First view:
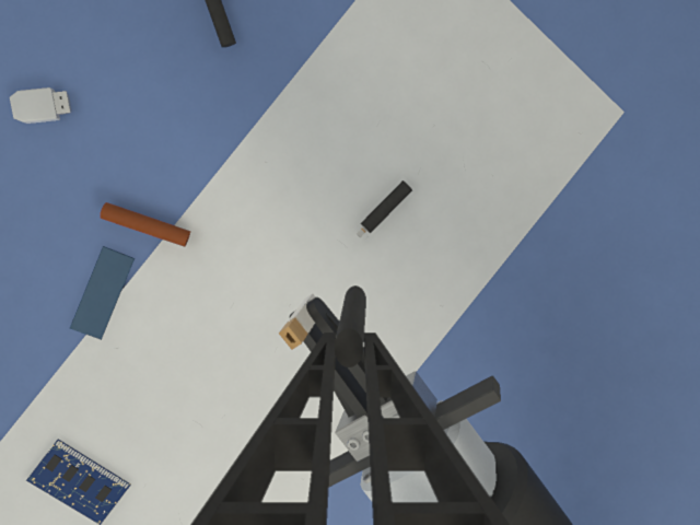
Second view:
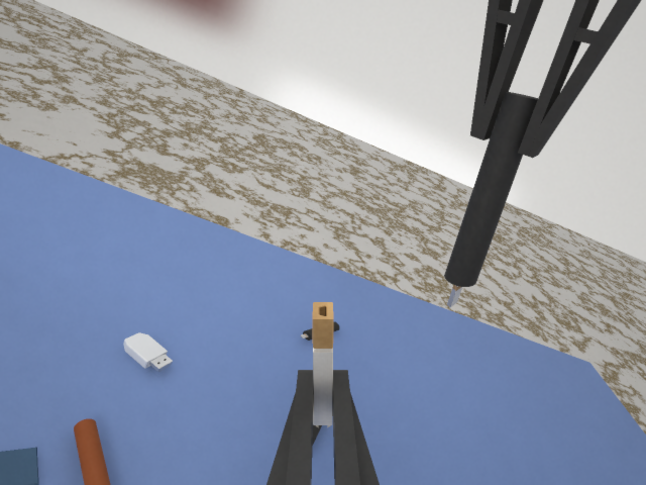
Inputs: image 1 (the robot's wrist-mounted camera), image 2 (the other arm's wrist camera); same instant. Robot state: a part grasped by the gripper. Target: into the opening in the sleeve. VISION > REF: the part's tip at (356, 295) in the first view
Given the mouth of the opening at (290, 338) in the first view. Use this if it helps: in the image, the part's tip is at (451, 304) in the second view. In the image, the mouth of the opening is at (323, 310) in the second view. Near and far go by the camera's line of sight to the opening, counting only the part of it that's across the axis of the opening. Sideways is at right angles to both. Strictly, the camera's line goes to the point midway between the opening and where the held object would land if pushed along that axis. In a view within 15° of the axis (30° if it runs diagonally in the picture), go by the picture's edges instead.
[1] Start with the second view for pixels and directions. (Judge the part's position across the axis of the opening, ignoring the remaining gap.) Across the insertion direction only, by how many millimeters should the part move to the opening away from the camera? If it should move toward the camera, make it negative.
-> -5.3 mm
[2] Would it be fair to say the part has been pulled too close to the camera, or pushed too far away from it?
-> pushed
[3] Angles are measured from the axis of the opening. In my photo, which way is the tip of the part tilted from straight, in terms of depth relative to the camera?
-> Toward the camera
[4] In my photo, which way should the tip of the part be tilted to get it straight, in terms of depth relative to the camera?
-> Away from the camera
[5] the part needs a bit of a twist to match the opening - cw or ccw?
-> ccw
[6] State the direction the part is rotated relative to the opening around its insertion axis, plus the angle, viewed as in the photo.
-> clockwise, 37°
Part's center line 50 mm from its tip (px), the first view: (349, 344)
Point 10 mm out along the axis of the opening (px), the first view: (281, 350)
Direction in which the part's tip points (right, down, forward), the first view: [0.05, -0.20, 0.98]
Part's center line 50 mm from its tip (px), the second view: (520, 107)
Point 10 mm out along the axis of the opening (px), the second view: (323, 275)
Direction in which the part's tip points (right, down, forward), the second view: [-0.20, 0.90, 0.39]
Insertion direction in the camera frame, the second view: [0.00, 0.92, 0.40]
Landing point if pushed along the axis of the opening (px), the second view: (450, 309)
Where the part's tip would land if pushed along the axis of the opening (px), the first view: (357, 293)
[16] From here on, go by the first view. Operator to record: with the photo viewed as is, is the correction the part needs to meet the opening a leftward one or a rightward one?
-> Leftward
